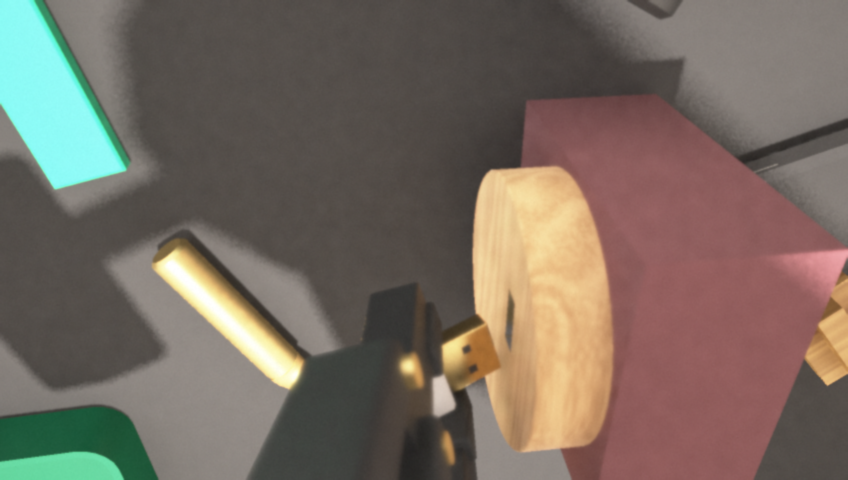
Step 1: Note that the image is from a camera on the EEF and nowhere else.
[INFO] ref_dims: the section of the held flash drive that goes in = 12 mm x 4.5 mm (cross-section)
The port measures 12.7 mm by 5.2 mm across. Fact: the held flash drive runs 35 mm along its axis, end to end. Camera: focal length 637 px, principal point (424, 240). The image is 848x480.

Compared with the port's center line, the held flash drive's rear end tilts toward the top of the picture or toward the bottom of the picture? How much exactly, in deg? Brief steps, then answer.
Tip at (490, 340)
10 mm back along its center line: (446, 362)
If it were straight, that would be at (441, 344)
The difference has a component of 18.6 px toward the bottom of the picture
At about 5.04 px/mm, that's 18.6 / 5.04 = 3.7 mm
Its rear end leans asin(3.7 / 10) = 22° that way, so its tip points toward the top of the picture
Answer: Down, 22°
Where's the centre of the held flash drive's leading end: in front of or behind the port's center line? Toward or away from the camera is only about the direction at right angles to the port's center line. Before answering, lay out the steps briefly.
Tip at (490, 340), port at (509, 320)
Gap along the axis ≈ 3.8 mm
Pushed straight in, it lands at (508, 338)
Its miss has a component of 3.4 px away from the viewer
Scale that way ≈ 1.07 px/mm
Offset = 3.4 / 1.07 = 3.2 mm
Answer: Behind
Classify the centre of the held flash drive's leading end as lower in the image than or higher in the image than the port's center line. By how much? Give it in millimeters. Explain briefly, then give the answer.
Tip at (490, 340), port at (509, 320)
Gap along the axis ≈ 3.8 mm
Pushed straight in, it lands at (508, 338)
Its miss has a component of 17.9 px toward the bottom of the picture
Scale that way ≈ 5.01 px/mm
Offset = 17.9 / 5.01 = 3.6 mm
Answer: Lower, 3.6 mm
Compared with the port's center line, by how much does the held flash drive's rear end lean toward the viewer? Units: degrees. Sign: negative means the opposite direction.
2
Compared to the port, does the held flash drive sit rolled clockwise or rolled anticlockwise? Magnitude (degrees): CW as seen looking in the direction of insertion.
Anticlockwise, 6°
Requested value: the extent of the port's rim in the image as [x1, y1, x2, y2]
[504, 287, 515, 353]
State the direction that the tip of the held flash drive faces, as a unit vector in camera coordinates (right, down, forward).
[0.89, -0.42, 0.17]
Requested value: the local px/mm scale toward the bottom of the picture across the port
5.0
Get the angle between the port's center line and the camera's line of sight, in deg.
77°
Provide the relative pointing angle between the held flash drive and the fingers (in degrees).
69°
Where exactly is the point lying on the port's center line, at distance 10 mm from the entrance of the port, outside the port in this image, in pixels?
(460, 324)
